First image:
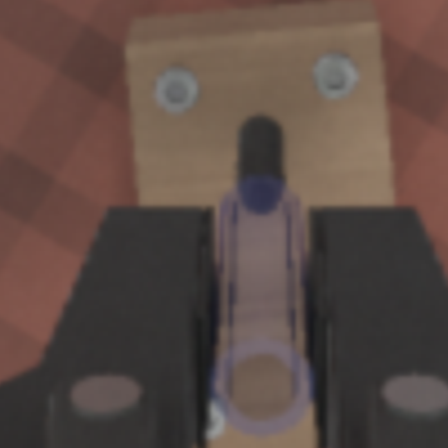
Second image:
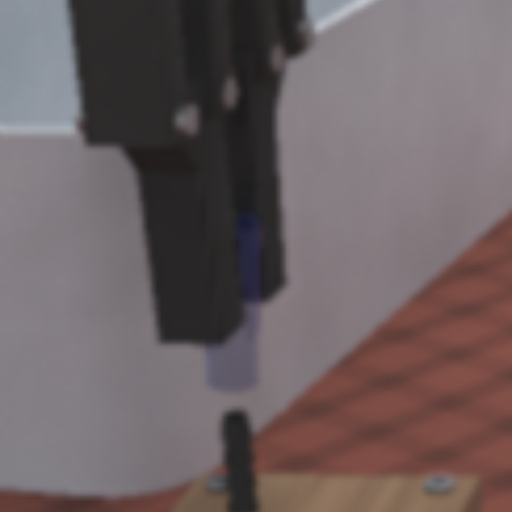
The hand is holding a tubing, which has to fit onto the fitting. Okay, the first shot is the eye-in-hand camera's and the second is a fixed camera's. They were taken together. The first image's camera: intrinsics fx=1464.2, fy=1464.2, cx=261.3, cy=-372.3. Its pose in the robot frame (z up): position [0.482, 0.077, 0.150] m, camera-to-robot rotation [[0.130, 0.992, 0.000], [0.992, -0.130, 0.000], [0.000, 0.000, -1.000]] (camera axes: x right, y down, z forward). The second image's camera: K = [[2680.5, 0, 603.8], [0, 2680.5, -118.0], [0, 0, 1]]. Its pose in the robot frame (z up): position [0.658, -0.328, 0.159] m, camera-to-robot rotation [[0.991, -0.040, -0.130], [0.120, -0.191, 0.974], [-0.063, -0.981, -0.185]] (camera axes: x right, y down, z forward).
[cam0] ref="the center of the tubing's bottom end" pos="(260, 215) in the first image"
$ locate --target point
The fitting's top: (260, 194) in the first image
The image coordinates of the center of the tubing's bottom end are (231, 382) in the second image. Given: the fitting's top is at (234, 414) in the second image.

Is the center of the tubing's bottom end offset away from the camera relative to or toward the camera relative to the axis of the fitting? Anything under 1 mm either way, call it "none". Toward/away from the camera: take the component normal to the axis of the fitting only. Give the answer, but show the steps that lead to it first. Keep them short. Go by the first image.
The first image: leading end at (260, 215), fitting at (260, 194)
The second image: leading end at (231, 382), fitting at (234, 414)
Let g be the gap along the axis, d the offset away from the first image's camera, and s the offset to the right in the first image
s ≈ 0.0 mm
In the first image it looks 1.9 mm out along the axis: 0.36 g + 0.93 d = 1.9
In the second image it looks 5.1 mm out along the axis: 0.93 g - 0.15 d + 0.33 s = 5.1
Solving: g = 5.5 mm, d = -0.1 mm
So: none

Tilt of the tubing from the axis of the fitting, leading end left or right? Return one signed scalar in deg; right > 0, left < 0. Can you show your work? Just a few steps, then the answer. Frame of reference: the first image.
Leading end at (260, 215)
20 mm back along its center line: (261, 335)
If it were straight, that would be at (260, 309)
The difference has a component of 1.2 px right
At about 11.67 px/mm, that's 1.2 / 11.67 = 0.1 mm
Its back end leans asin(0.1 / 20) = 0° that way
So: 0

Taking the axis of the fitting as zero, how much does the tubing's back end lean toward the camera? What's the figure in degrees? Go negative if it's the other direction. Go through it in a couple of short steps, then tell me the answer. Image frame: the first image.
Leading end at (260, 215)
20 mm back along its center line: (261, 335)
If it were straight, that would be at (260, 309)
The difference has a component of 27.1 px away from the camera
At about 11.67 px/mm, that's 27.1 / 11.67 = 2.3 mm
Its back end leans asin(2.3 / 20) = 7° that way, so its leading end points toward the camera
So: -7

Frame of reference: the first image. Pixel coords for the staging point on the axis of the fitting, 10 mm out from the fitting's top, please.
(260, 235)

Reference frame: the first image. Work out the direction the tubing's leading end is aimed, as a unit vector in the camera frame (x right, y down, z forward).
[0.00, -0.12, 0.99]

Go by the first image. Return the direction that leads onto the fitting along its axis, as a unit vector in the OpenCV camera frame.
[0.00, 0.00, 1.00]

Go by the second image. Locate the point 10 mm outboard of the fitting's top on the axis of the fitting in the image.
(229, 355)

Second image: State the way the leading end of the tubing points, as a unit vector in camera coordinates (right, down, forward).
[-0.05, 0.98, 0.21]

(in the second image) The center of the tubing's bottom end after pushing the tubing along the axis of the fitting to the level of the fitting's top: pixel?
(234, 414)

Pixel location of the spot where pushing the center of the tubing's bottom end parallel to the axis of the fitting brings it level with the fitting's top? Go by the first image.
(260, 194)
